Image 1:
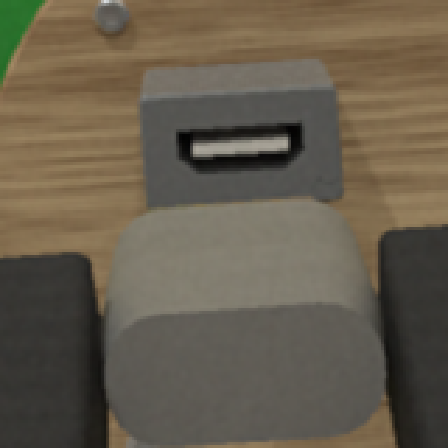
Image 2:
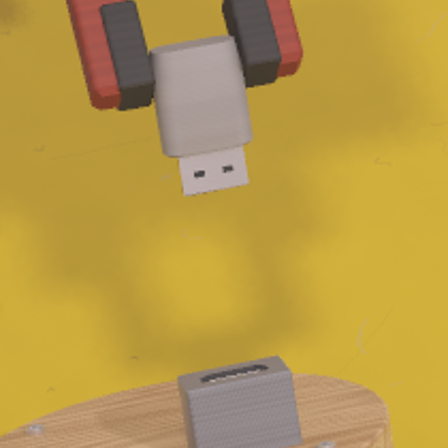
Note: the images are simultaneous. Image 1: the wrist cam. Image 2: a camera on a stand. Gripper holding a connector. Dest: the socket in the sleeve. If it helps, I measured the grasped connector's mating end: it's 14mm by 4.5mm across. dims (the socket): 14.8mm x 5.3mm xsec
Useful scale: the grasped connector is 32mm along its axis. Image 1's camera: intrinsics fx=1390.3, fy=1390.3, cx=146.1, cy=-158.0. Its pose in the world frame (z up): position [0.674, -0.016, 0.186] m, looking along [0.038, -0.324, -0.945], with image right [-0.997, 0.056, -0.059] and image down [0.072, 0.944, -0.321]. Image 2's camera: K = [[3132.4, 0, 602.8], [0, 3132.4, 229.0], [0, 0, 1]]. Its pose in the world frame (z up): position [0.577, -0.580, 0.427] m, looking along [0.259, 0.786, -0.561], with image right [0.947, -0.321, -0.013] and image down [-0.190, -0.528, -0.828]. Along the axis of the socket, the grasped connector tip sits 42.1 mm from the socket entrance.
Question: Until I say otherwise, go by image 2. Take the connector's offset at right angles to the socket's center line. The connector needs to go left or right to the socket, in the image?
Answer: Left
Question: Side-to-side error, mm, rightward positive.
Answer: 2.3 mm
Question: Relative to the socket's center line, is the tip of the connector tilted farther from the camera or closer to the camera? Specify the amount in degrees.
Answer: 0 degrees
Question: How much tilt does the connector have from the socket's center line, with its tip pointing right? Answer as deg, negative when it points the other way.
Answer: 0
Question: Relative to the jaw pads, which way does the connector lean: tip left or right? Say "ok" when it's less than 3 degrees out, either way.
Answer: ok
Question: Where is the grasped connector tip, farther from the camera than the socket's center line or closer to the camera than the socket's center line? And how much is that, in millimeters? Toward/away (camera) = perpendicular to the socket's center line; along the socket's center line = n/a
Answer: closer, 3.2 mm
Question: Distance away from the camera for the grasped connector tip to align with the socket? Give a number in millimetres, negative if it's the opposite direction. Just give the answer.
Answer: +3.2
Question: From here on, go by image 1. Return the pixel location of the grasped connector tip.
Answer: (232, 227)
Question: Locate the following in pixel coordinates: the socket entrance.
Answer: (240, 148)
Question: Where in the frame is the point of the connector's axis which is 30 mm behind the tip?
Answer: (243, 365)
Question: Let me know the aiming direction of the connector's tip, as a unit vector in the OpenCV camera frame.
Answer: [0.04, -0.02, 1.00]
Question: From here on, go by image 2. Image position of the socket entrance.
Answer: (233, 372)
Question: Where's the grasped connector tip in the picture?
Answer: (214, 188)
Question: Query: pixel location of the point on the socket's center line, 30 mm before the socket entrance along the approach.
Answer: (212, 240)
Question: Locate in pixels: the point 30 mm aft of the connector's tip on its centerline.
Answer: (192, 51)
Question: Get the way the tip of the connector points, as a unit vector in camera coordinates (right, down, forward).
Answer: [0.12, 0.96, 0.26]
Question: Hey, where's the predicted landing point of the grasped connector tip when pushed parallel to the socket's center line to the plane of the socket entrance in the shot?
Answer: (244, 375)
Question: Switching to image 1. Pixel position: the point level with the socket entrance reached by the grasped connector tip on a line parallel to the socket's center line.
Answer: (223, 119)
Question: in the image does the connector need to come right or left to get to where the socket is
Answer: right
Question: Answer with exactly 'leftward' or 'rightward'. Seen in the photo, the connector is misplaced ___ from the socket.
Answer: leftward
